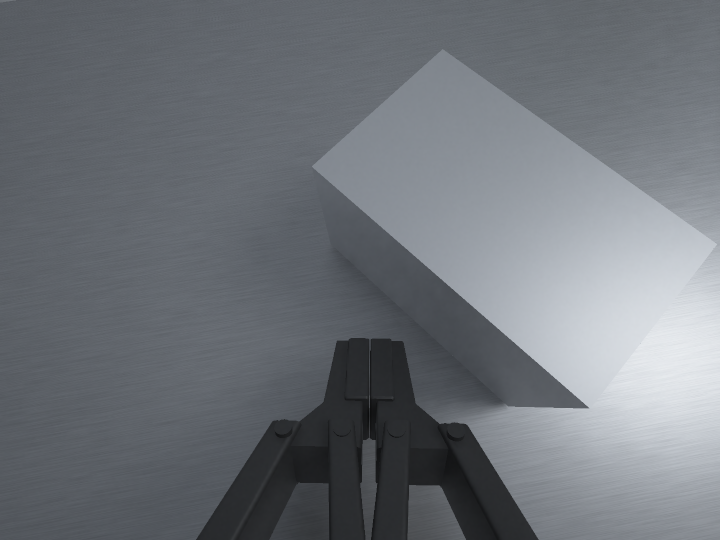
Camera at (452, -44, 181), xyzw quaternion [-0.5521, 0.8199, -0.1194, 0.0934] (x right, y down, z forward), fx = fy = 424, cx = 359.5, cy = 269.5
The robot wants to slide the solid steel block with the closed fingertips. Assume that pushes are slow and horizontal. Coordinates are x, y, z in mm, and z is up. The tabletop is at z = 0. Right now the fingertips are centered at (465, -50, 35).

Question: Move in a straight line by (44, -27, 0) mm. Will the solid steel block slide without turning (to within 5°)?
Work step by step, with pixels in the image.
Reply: The push goes from (369, 359) to (392, 220).
In the image, it goes mostly up.
The center of mass is at (478, 244).
The push's line passes left of the center of mass.
Pushing up, left of the center of mass, turns it clockwise.
Answer: No.
